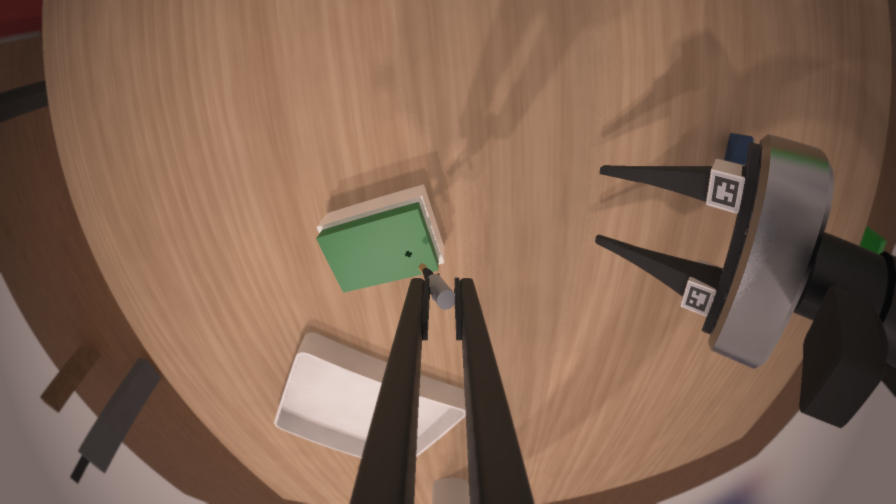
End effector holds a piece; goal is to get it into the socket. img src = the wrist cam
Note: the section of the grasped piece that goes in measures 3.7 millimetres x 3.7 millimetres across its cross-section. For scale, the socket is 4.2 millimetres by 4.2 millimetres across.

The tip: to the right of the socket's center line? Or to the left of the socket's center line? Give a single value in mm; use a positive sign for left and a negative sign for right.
-7.8

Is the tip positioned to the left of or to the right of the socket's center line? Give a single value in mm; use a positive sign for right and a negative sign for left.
+7.8

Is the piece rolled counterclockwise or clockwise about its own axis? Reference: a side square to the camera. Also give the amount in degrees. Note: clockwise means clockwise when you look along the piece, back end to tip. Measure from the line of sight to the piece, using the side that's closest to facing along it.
Hard to tell from this view: probably between 47° clockwise and 6° clockwise. I'd look again from closer, or from another side.

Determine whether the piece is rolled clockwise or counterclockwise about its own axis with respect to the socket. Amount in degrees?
Unclear from this view: somewhere between 38° clockwise and 3° counterclockwise. I'd look again from closer, or from another side.

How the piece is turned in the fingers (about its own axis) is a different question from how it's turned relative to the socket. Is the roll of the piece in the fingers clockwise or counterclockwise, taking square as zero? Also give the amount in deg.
Unclear from this view: somewhere between 7° clockwise and 34° counterclockwise. I'd look again from closer, or from another side.

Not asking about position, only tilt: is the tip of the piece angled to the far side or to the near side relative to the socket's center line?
Far side

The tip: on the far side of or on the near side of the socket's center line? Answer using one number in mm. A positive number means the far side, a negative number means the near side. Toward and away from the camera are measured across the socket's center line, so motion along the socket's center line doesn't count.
-2.9

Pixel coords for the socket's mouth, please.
[408, 254]

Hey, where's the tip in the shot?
[421, 266]

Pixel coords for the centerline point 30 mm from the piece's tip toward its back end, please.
[441, 293]

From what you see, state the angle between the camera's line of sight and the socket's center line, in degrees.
30°

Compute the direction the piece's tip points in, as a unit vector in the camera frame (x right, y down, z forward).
[-0.34, -0.33, 0.88]

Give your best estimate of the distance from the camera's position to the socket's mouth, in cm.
18.6 cm

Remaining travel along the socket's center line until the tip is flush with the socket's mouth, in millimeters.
15.2 mm

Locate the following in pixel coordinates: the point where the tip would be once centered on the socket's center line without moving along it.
[405, 268]

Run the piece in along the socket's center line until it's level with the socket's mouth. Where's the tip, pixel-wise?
[423, 251]

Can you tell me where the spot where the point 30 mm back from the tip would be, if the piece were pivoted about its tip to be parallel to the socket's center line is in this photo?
[418, 302]

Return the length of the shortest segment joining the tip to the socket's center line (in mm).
8.3 mm

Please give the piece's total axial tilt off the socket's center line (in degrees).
21°
